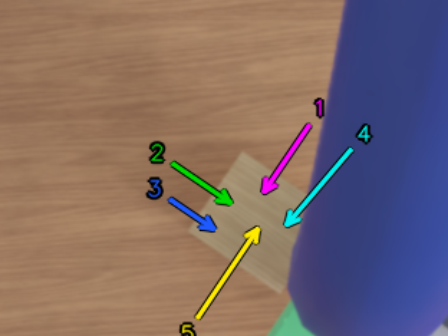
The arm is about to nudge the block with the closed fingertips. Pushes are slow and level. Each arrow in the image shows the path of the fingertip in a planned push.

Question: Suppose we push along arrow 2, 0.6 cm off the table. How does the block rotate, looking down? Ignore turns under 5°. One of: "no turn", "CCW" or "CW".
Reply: no turn

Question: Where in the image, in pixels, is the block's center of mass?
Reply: (260, 223)

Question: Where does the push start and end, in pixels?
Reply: From (173, 163) to (229, 202)
